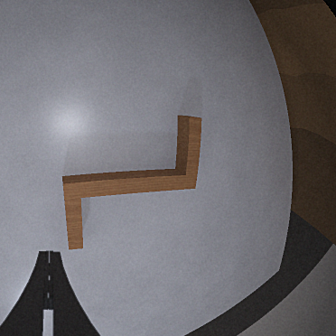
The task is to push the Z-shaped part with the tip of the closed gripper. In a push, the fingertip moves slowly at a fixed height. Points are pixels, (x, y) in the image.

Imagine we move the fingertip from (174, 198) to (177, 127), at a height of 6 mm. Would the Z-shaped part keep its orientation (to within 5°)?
No
